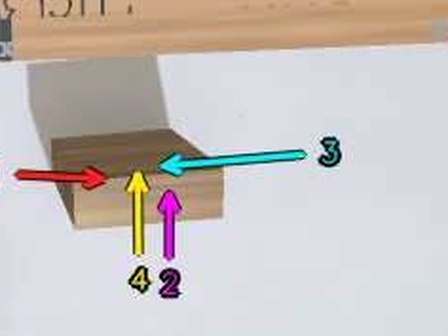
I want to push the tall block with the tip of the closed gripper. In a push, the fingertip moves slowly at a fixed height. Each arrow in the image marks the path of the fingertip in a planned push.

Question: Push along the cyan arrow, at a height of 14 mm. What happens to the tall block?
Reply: It slides along with almost no turn.
